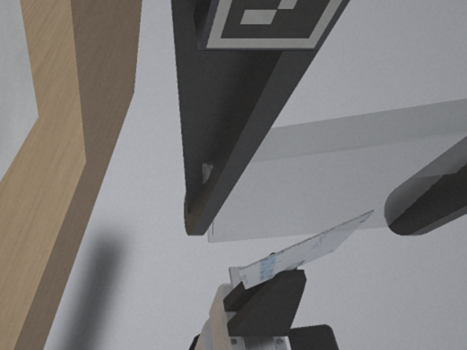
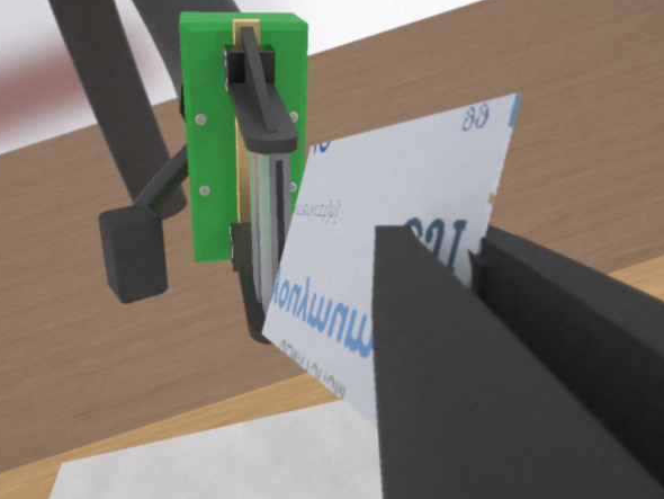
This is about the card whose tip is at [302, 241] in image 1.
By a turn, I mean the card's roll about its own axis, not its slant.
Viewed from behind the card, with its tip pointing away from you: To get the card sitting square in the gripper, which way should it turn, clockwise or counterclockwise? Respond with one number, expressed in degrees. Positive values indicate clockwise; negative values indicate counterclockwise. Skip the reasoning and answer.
-15.9

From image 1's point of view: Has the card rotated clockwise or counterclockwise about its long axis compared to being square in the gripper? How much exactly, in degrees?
counterclockwise, 15.9°

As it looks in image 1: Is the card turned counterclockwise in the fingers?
yes

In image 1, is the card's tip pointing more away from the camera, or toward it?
toward

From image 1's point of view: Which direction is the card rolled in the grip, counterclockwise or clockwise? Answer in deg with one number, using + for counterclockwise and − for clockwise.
15.9

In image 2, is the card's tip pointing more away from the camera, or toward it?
away
